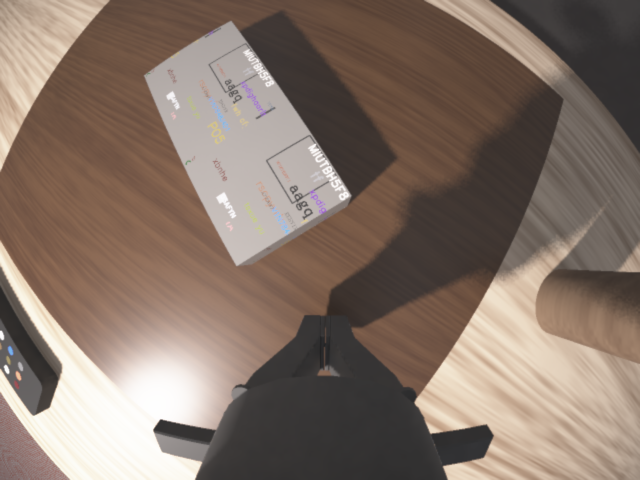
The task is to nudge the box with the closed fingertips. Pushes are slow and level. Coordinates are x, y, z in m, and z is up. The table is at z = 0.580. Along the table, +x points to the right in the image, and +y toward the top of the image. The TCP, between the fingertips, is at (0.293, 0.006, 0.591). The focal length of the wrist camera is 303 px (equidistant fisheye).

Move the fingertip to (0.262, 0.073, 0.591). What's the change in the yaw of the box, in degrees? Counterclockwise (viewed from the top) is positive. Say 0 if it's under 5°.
0

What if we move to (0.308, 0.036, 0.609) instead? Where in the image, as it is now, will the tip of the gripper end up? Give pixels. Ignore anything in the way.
(362, 268)

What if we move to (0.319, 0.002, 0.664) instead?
(429, 414)

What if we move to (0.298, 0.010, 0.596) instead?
(337, 325)

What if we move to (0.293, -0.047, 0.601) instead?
(324, 438)
